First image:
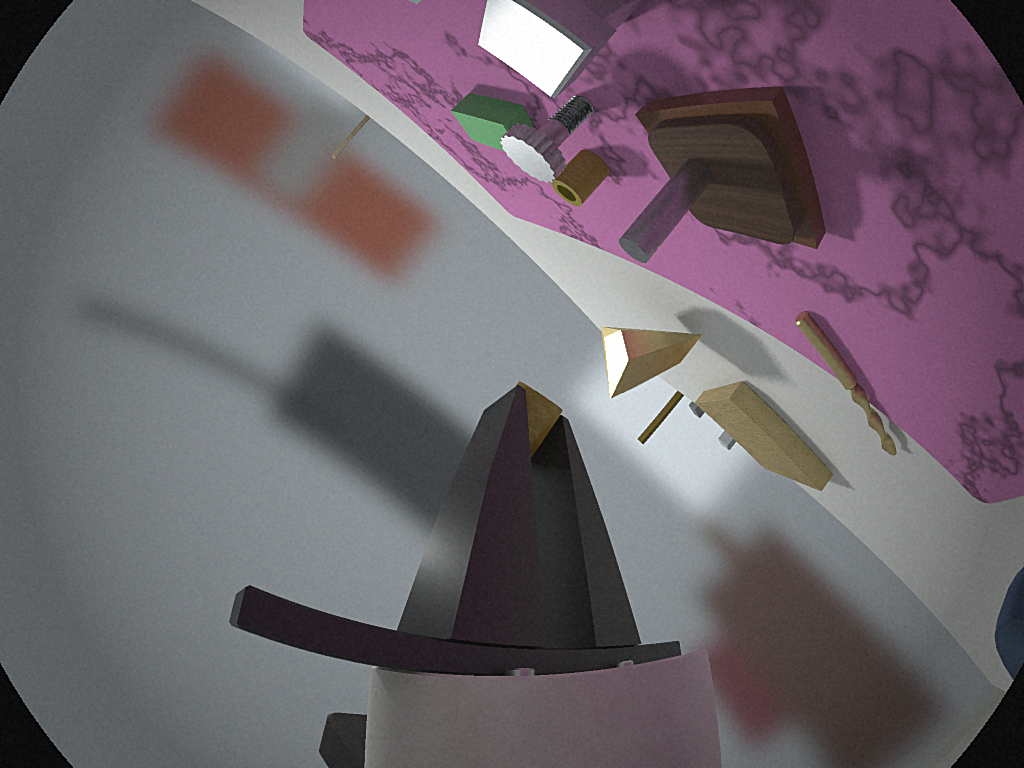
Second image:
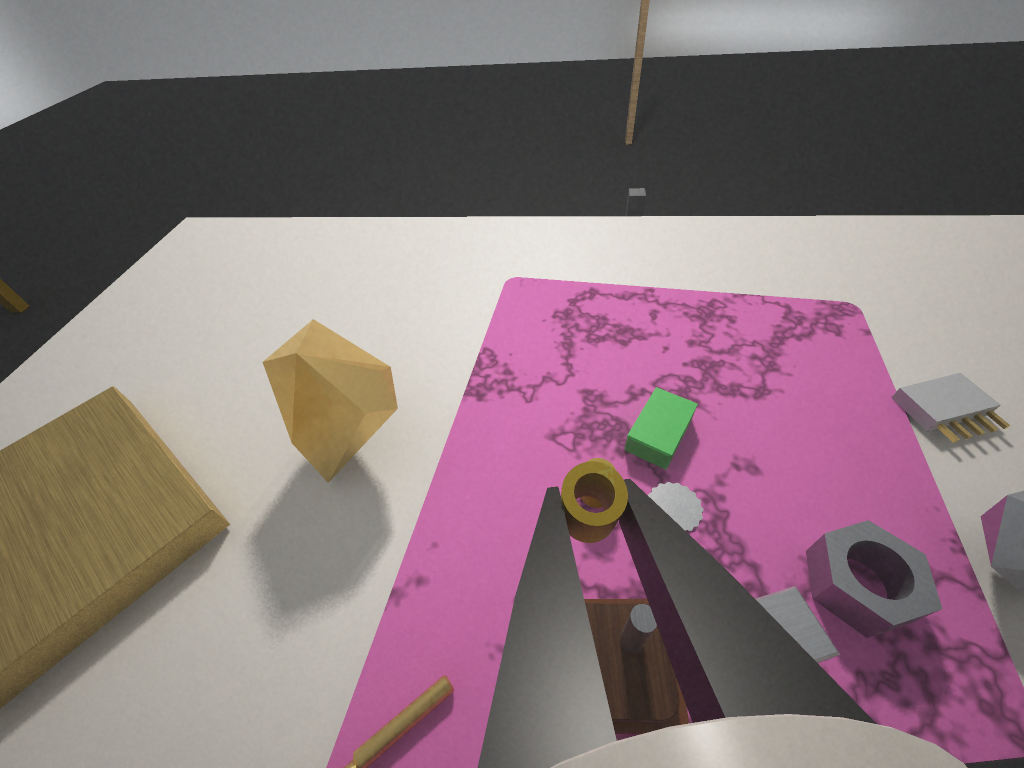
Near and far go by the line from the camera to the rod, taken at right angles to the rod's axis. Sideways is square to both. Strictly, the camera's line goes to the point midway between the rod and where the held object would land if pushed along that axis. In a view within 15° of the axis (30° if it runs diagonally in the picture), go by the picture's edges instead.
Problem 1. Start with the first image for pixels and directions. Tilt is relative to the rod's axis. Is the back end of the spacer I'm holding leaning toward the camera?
Yes.
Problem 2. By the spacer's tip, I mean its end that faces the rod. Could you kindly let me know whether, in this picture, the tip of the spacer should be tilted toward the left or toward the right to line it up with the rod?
The tip should be tilted toward the right.
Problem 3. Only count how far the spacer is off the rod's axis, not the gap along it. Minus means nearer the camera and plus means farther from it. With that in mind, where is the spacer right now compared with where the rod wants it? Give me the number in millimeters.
+26.3 mm
